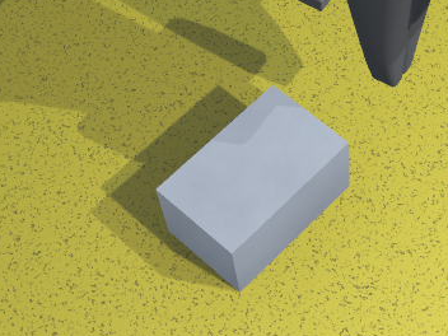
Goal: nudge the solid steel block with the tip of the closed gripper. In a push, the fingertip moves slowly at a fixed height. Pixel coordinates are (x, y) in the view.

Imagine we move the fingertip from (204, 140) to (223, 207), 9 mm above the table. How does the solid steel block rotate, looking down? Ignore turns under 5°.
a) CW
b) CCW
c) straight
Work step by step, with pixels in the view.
In the view, it goes mostly down.
The center of mass is at (256, 187). Projected to the push's height, it's at (258, 198).
The push's line passes left of the center of mass.
Pushing down, left of the center of mass, turns it counterclockwise.
Answer: b
